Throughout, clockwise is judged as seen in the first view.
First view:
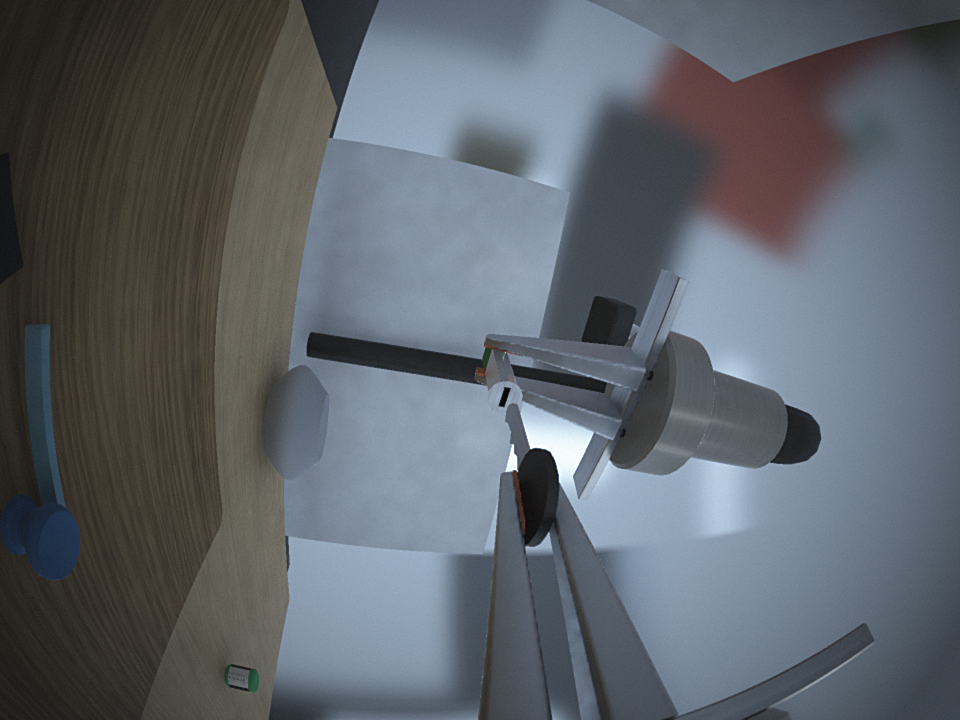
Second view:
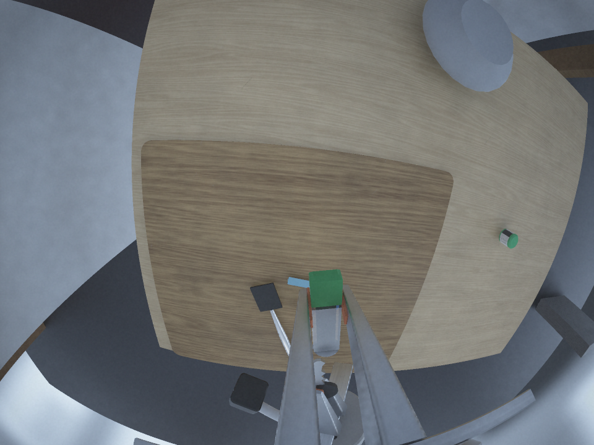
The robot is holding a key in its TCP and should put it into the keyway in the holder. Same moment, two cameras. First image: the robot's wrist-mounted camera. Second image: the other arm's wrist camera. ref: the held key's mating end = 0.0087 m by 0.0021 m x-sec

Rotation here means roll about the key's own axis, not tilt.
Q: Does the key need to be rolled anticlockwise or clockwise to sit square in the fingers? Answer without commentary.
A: anticlockwise
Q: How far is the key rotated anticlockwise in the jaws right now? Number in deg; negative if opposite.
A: -21
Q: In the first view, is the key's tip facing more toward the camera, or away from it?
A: away
